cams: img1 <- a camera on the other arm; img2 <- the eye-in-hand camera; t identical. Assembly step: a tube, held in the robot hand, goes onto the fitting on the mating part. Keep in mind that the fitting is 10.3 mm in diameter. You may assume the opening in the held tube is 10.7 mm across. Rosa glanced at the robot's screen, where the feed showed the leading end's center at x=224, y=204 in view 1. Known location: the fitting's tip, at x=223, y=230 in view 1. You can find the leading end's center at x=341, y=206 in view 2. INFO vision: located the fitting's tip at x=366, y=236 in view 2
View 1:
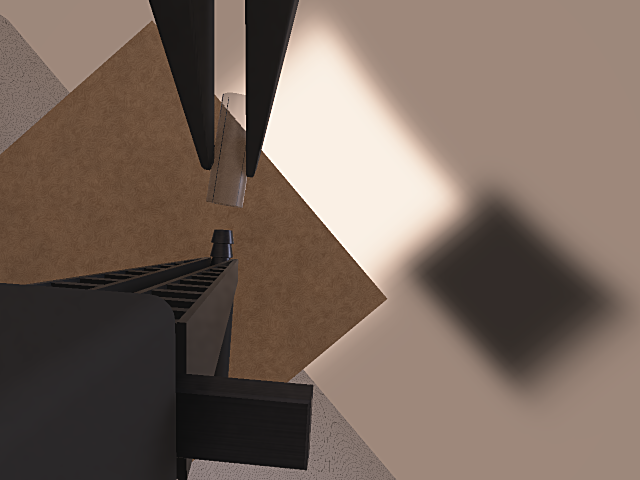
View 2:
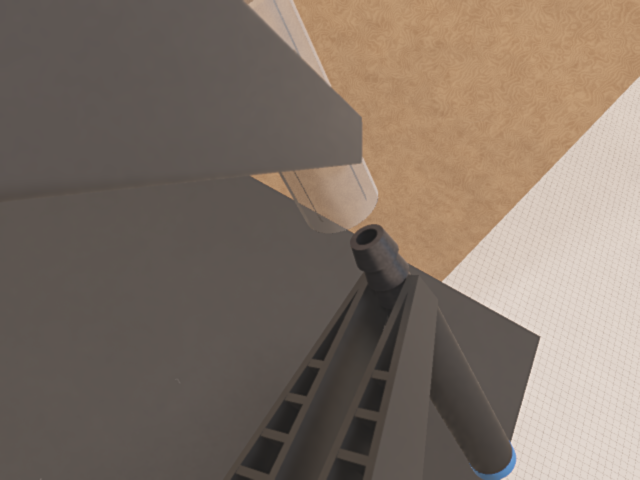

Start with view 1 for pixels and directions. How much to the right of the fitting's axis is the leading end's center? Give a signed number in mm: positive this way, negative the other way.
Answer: 0
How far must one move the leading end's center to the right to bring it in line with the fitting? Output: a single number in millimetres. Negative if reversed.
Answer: 0
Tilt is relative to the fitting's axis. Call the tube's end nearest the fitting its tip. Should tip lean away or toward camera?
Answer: toward
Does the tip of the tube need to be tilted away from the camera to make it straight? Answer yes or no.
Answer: no
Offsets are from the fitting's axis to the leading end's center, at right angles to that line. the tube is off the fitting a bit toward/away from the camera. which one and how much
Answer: toward, 2 mm
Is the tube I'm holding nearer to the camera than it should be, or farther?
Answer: It's nearer than it should be.
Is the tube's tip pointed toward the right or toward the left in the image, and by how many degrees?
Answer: Toward the left, 5°
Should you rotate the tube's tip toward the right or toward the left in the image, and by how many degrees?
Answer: Toward the right, 5°
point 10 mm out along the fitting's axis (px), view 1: x=224, y=208
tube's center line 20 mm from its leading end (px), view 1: x=231, y=160
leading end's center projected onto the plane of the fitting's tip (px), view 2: x=363, y=243
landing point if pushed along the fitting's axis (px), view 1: x=222, y=229
